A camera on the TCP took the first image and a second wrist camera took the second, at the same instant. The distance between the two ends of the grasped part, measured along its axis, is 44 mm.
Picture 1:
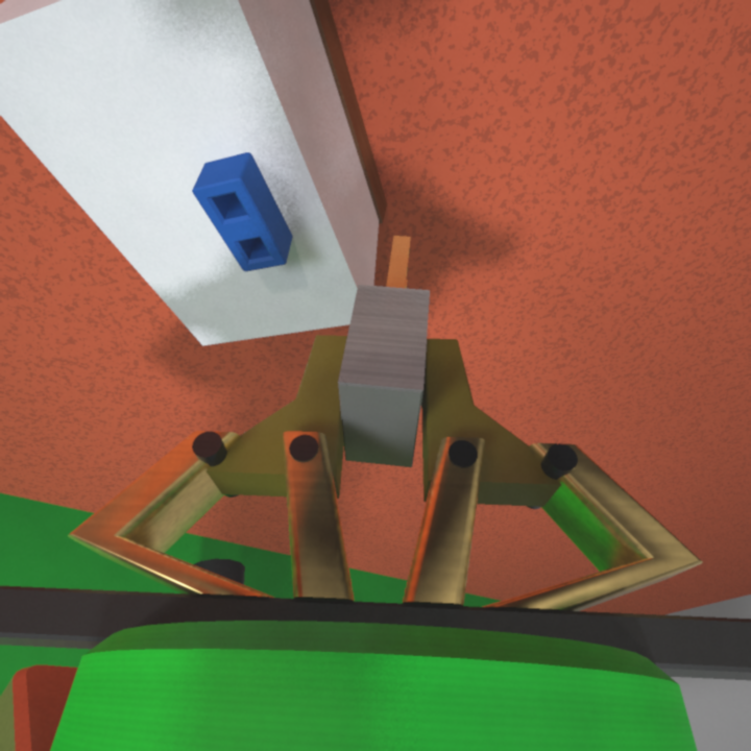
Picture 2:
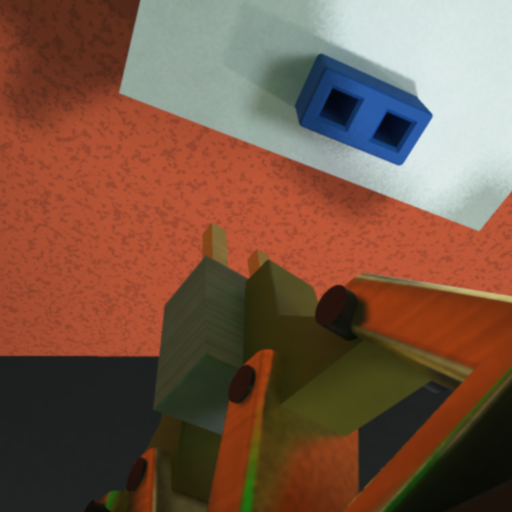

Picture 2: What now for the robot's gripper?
Swing the grasped part's rear end 4° left, pivoting on its tip. Turn it 15° counterclockwise, as seen from its rear end. Move the grasped part 30.8 mm right and 20.4 mm toward the camera. Then guide it straight in.
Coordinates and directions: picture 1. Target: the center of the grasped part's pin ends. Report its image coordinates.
(400, 264)
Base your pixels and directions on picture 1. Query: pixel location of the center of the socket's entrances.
(242, 230)
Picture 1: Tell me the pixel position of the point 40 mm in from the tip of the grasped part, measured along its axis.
(382, 409)
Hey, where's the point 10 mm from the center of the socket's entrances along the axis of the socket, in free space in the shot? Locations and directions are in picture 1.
(232, 259)
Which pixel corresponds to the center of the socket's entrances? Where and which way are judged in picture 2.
(366, 120)
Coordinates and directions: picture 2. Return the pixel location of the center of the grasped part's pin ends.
(236, 245)
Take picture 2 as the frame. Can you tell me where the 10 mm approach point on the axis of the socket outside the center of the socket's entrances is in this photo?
(377, 140)
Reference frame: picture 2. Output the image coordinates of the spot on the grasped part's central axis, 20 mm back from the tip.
(242, 304)
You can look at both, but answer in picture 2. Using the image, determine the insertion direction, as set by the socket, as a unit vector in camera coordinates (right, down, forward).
[-0.03, -0.60, 0.80]
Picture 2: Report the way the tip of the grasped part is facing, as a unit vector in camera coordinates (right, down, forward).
[-0.10, -0.58, 0.81]
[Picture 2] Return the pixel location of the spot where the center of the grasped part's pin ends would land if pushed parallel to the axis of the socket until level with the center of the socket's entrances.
(237, 234)
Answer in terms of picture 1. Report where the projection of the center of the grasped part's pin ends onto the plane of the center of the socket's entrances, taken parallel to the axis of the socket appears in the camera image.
(400, 251)
